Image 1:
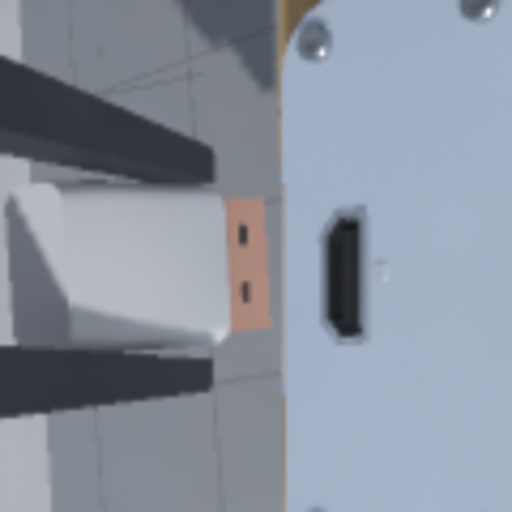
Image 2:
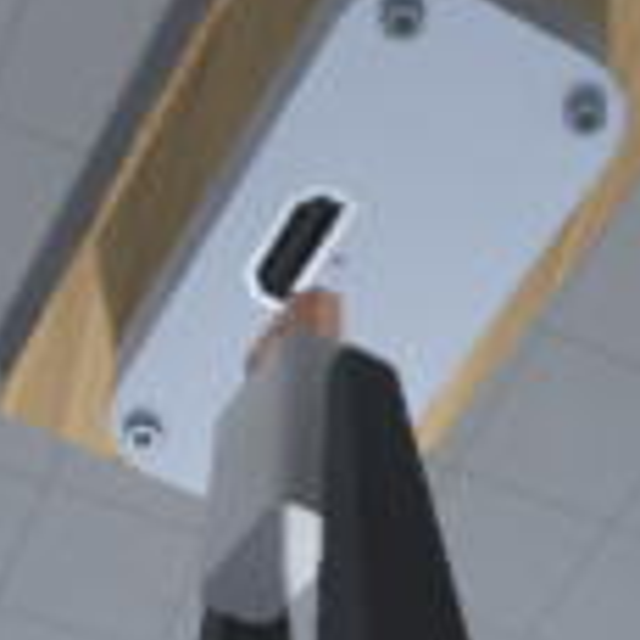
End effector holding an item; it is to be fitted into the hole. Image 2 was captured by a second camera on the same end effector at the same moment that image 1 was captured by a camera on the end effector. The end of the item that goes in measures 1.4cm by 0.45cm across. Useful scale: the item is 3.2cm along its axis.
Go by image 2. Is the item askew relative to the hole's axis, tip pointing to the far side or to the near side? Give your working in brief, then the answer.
If it were straight, the item would be seen about 34° from end-on
It's seen about 40° from end-on
Its rear end leans 40 - 34 = 6° to the far side, so its tip points to the near side
Final answer: Near side
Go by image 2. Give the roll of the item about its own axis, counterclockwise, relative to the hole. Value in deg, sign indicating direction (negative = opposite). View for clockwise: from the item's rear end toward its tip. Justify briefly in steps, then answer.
Across its tip, its midline runs from [269, 322] to [307, 340]
Matched to the hole, that would run from [269, 322] to [308, 340]
So it's rolled about 1° clockwise
Final answer: -1
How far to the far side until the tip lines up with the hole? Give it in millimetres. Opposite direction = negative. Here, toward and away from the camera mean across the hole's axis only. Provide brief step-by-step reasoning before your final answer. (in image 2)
Image 2: tip at [288, 331], hole at [295, 246]
Image 1: tip at [252, 265], hole at [343, 276]
Let g be the gap along the axis, d the offset away from image 2's camera, and s the offset to the right in image 2
s ≈ -0.7 mm
In image 2 it looks 8.6 mm out along the axis: 0.52 g + 0.85 d = 8.6
In image 1 it looks 10.1 mm out along the axis: 0.57 g - 0.54 d - 0.63 s = 10.1
Solving: g = 16.8 mm, d = -0.2 mm
Final answer: 0.2
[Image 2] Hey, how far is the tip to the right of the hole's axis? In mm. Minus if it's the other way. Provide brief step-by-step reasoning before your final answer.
Tip at [288, 331], hole at [295, 246]
Gap along the axis ≈ 16.9 mm
Pushed straight in, it lands at [289, 244]
Its miss has a component of 6.1 px left
Scale that way ≈ 9.04 px/mm
Offset = 6.1 / 9.04 = 0.7 mm
Final answer: -0.7
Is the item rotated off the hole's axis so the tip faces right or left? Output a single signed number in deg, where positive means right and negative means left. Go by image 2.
3
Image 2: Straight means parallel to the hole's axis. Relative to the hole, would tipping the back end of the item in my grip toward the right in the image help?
Yes
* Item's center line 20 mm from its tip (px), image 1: [128, 267]
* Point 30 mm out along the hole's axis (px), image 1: [178, 252]
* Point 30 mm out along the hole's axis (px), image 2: [295, 411]
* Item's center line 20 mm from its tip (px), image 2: [277, 468]
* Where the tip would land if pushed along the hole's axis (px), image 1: [338, 277]
